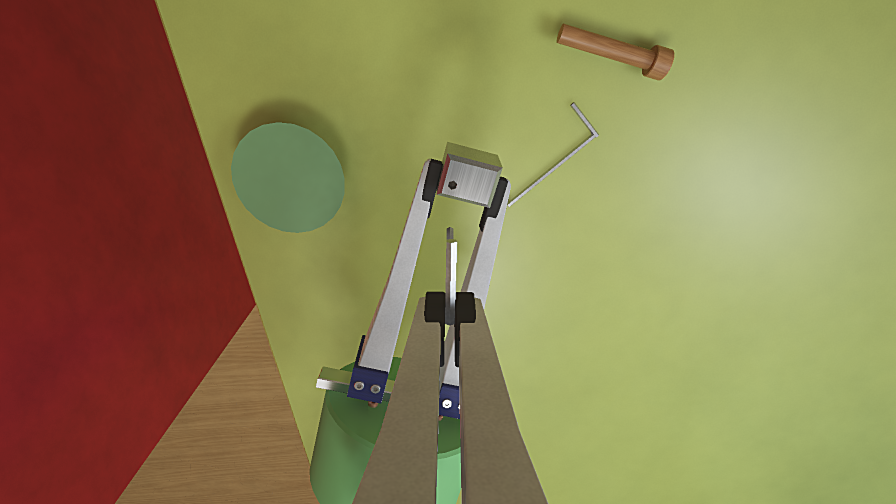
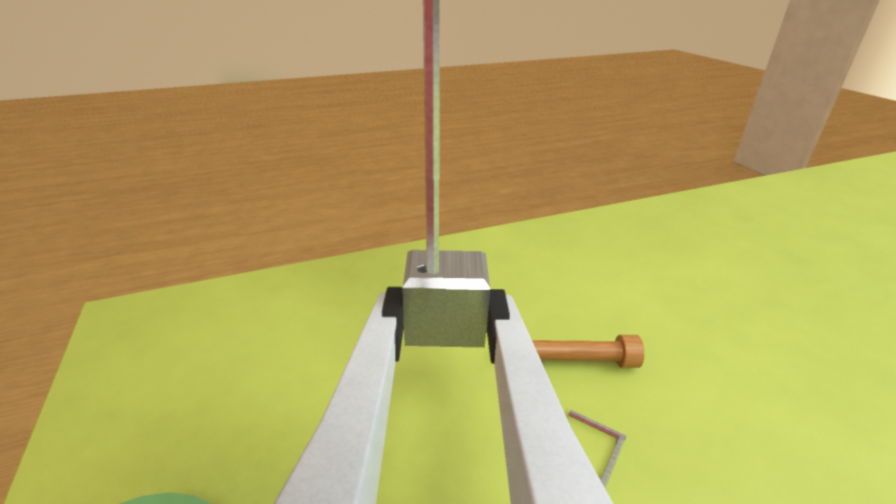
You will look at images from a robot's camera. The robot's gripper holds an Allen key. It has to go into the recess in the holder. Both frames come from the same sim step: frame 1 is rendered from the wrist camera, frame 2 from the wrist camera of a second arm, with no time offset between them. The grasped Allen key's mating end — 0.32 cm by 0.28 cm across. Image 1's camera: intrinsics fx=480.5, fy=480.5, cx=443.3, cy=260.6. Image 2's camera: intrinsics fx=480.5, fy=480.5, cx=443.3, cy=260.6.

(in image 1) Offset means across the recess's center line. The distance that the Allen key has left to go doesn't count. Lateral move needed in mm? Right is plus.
1.7 mm
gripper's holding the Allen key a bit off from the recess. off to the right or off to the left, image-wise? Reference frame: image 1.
to the left
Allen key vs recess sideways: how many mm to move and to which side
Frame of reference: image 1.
1.7 mm, right
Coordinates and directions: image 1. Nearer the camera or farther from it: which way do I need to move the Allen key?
Nearer the camera.
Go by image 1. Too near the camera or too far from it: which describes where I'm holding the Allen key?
Too far from it.
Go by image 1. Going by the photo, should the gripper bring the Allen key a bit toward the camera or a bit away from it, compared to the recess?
A bit toward the camera, 16.2 mm.
